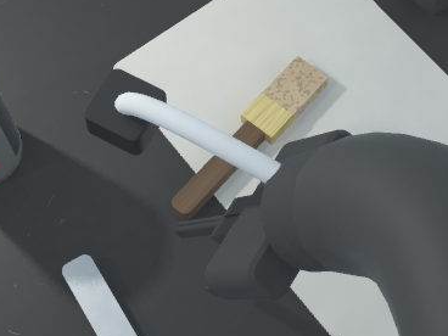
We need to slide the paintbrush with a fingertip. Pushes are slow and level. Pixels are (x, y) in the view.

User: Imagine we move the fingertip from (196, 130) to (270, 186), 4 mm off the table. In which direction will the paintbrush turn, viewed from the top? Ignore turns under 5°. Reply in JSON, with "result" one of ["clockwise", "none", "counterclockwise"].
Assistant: {"result": "counterclockwise"}
